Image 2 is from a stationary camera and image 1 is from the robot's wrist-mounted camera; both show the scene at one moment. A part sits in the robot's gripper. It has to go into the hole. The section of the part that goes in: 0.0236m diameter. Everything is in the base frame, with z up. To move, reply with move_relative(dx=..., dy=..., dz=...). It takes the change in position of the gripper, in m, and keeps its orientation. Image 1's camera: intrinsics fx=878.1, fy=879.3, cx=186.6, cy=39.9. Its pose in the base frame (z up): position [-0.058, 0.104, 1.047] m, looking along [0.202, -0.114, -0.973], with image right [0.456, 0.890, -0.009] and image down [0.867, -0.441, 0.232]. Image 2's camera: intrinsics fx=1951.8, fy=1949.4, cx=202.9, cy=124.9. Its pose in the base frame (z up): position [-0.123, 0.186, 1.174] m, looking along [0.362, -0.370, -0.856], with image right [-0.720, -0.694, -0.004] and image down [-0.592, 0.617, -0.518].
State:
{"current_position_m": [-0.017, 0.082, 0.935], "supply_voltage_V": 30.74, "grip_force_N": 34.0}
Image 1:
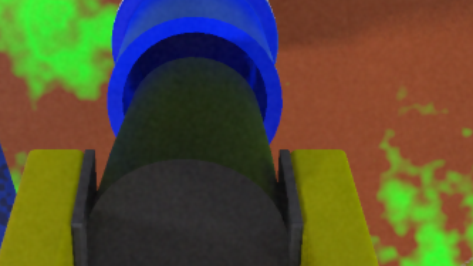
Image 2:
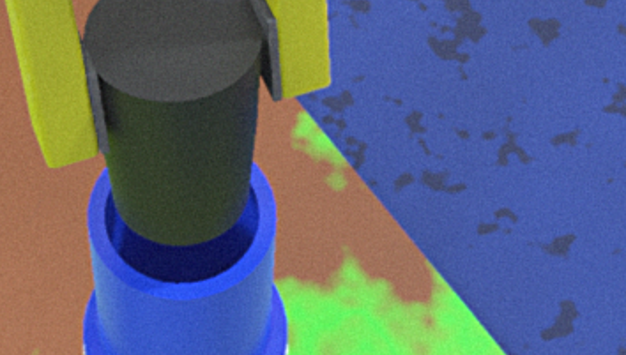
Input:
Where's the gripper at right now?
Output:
[-0.017, 0.082, 0.935]
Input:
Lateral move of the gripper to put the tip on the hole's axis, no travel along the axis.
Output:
move_relative(dx=0.000, dy=0.000, dz=0.000)
